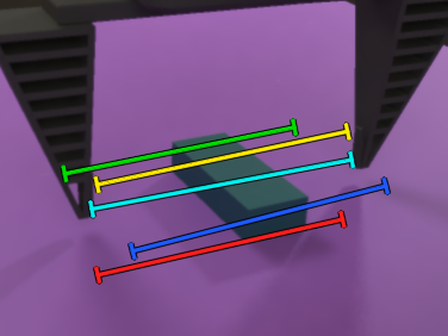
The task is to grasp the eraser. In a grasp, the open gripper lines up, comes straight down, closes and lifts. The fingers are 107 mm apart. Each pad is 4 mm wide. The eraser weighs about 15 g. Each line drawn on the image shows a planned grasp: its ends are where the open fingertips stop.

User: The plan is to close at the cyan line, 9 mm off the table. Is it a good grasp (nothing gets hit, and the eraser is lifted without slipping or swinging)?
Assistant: Yes
